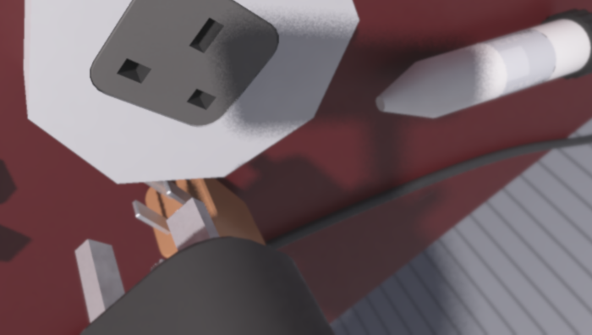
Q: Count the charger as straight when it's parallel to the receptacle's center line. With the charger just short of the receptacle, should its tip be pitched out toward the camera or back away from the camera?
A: Back away from the camera

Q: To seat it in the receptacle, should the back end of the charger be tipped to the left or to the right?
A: left

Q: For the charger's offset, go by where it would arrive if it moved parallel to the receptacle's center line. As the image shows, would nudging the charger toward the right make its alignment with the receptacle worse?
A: No

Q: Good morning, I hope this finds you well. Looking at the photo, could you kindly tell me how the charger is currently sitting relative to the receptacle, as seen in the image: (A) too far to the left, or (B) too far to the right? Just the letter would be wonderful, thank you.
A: A

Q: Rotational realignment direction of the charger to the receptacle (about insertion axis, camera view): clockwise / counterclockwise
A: counterclockwise

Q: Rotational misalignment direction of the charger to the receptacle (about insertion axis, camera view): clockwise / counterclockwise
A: clockwise

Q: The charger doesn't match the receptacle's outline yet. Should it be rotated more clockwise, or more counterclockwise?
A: It should be rotated more counterclockwise.

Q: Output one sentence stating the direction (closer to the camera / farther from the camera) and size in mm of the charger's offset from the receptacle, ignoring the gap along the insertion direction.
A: The charger is 13.9 mm farther from the camera.

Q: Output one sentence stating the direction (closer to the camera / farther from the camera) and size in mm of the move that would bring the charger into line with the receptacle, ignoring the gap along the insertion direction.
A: Move it 13.9 mm closer to the camera.
